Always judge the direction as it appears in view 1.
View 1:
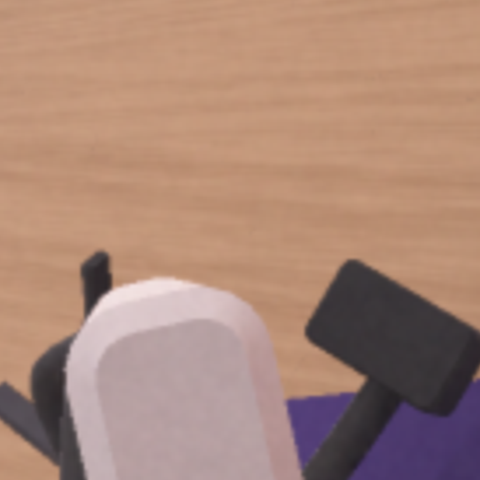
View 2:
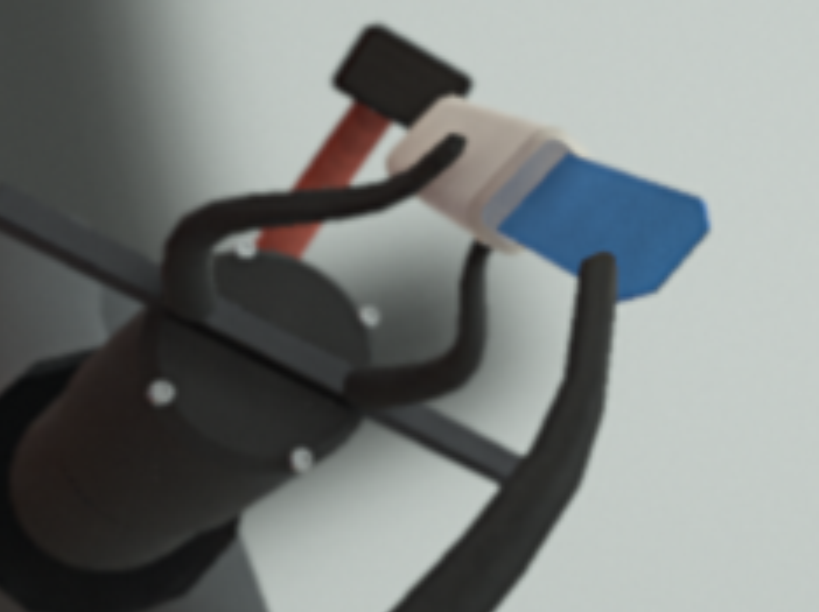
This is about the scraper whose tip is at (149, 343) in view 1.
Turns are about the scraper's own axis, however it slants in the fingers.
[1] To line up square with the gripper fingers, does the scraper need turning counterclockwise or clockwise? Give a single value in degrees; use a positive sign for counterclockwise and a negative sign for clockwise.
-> -10
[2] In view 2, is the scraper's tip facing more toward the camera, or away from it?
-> Toward
